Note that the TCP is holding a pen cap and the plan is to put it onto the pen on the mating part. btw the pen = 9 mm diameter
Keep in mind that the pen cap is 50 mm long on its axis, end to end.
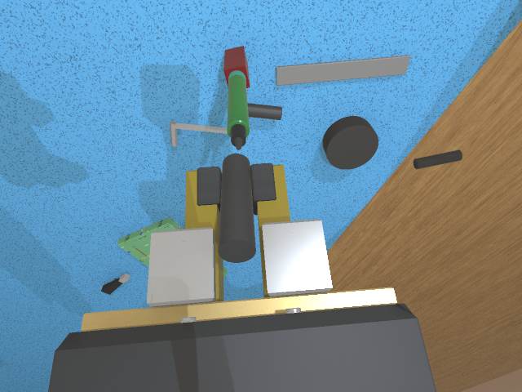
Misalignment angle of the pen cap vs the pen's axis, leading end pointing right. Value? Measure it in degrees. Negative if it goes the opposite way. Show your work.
Leading end at [236, 164]
30 mm back along its center line: [236, 210]
If it were straight, that would be at [236, 210]
The difference has a component of 0.0 px left
At about 2.59 px/mm, that's 0.0 / 2.59 = 0.0 mm
Its back end leans asin(0.0 / 30) = 0° that way
Answer: 0

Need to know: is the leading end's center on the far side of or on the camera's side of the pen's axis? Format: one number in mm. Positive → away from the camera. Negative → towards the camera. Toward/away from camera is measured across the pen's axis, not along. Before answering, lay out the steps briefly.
Leading end at [236, 164], pen at [238, 147]
Gap along the axis ≈ 19.2 mm
Pushed straight on, it lands at [236, 142]
Its miss has a component of 5.6 px towards the camera
Scale that way ≈ 1.67 px/mm
Offset = 5.6 / 1.67 = 3.4 mm
Answer: -3.4

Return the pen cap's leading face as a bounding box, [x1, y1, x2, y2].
[222, 153, 250, 175]

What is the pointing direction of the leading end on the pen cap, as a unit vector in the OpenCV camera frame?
[-0.08, -0.68, 0.73]

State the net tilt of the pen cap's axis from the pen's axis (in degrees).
0
